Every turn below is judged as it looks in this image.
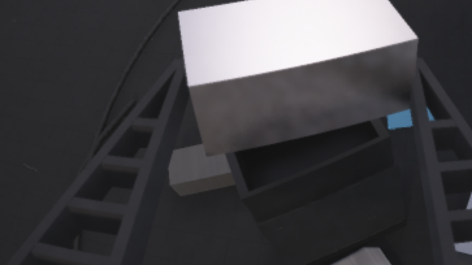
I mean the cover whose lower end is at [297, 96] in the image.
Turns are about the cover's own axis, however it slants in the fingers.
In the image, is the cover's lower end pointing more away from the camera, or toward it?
away
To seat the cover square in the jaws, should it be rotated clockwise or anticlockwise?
clockwise
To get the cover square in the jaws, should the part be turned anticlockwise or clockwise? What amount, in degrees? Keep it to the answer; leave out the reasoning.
clockwise, 18 degrees
